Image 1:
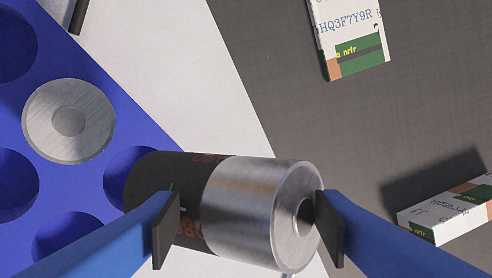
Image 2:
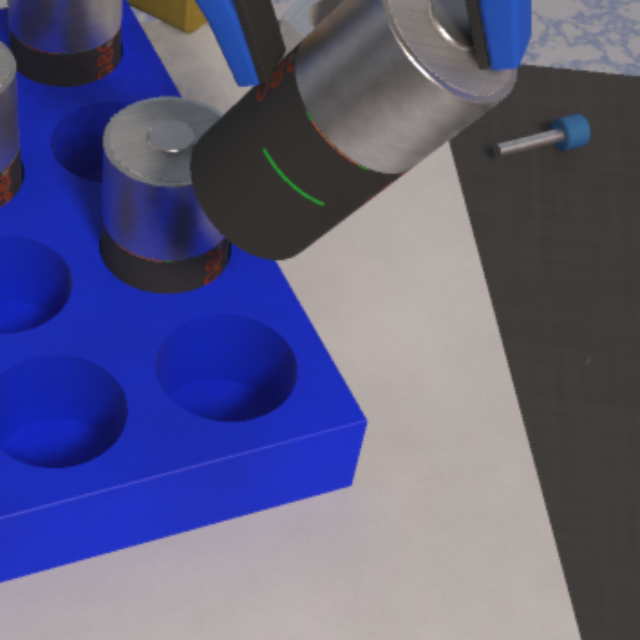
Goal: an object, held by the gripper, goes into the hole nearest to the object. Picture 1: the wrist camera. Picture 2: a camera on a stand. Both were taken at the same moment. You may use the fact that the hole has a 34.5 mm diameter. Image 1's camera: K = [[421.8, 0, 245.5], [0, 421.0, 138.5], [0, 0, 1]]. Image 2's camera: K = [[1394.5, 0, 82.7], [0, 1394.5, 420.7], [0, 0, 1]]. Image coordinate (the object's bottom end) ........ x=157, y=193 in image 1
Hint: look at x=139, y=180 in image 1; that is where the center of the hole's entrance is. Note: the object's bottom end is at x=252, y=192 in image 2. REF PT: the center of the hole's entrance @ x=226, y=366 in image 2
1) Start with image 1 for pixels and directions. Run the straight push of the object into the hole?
Not yet. Swing the object's tail end 32° left, pivoting on its leading end. Shift the object 5.1 mm toward the bottom of the picture. Then push it straight in.
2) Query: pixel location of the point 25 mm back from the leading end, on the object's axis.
x=208, y=201
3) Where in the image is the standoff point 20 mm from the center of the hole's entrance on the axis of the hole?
x=145, y=189
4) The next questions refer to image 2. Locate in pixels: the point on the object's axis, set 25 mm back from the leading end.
x=326, y=130
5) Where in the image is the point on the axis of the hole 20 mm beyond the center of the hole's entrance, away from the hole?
x=232, y=310
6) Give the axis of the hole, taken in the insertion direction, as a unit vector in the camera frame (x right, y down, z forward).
[0.01, 0.62, 0.78]
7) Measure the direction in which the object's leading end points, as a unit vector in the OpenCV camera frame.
[-0.49, 0.37, 0.79]
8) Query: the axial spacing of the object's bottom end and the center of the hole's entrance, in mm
52.0
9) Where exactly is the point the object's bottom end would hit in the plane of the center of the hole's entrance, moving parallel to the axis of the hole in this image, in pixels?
x=233, y=351
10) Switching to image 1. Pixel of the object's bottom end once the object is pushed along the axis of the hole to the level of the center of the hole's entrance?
x=139, y=170
